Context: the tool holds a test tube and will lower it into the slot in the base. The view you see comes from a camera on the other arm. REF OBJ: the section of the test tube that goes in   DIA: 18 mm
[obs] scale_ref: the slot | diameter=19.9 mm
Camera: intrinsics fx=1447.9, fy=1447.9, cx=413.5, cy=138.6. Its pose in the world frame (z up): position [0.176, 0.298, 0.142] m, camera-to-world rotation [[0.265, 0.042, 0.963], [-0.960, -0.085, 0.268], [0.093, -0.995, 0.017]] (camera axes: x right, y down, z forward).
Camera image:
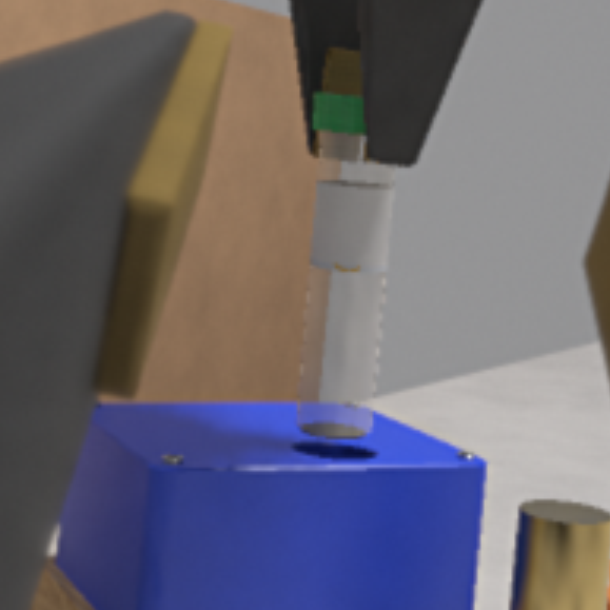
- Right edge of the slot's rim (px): (376, 453)
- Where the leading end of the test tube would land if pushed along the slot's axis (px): (331, 448)
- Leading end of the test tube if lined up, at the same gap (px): (336, 431)
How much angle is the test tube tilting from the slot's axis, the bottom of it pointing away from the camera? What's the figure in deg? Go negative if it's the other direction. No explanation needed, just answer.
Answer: 3
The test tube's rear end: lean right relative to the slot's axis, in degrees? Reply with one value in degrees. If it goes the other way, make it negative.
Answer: 0
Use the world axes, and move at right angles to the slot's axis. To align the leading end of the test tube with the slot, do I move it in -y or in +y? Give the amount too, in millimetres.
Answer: -y, 1 mm
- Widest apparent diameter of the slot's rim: 84 px
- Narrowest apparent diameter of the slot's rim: 17 px
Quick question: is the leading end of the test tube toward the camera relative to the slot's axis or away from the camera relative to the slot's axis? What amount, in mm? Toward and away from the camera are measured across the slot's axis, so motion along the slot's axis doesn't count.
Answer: Unclear from this view: probably between 8 mm toward and 8 mm away. A closer look or another angle would help.
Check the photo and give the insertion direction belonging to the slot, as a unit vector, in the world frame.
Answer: [0.00, 0.00, -1.00]
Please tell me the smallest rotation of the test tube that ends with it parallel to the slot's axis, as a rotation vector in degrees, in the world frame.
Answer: [-1, 3, 0]
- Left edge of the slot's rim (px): (292, 446)
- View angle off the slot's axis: 79 deg
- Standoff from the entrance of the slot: 4 mm
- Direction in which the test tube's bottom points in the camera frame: [-0.09, 1.00, 0.04]
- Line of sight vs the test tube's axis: 76 deg
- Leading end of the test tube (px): (333, 430)
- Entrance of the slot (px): (334, 450)
